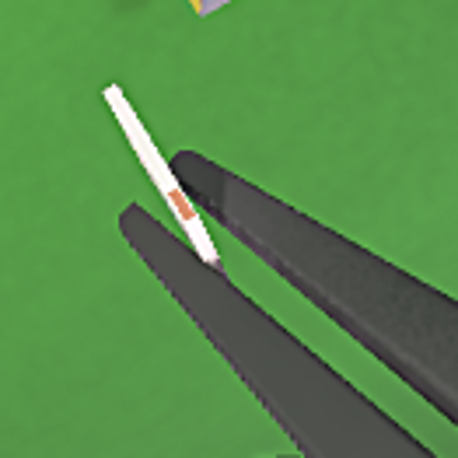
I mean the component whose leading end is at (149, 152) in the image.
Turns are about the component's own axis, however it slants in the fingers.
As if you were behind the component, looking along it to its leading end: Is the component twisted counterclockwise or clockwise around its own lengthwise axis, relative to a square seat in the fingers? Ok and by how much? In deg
counterclockwise, 17 degrees

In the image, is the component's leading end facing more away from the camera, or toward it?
toward

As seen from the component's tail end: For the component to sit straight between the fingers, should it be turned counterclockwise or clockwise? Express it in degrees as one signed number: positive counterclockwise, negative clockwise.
-17

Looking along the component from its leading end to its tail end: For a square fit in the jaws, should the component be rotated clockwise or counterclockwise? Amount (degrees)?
counterclockwise, 17 degrees
